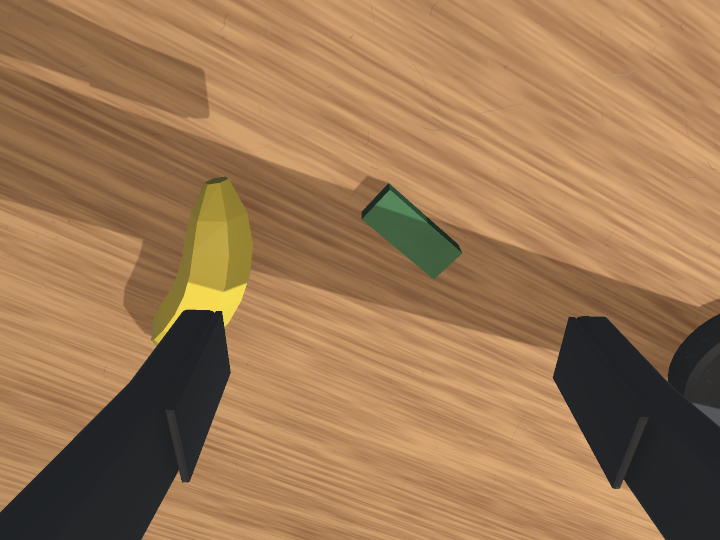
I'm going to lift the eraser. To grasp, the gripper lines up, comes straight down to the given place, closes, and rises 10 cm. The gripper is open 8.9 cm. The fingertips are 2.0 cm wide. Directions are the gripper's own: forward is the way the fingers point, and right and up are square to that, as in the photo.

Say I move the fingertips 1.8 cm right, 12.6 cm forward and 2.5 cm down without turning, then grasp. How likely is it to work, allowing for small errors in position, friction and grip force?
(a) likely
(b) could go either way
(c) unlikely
a

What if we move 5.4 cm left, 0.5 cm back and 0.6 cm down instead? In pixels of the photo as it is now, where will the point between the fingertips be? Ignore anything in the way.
[190, 372]

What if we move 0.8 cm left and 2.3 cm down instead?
[361, 408]

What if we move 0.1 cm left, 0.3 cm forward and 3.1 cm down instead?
[385, 422]

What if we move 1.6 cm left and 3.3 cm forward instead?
[338, 283]

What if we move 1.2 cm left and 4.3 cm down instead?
[348, 456]

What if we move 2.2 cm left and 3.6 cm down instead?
[314, 441]

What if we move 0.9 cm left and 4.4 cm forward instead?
[360, 269]
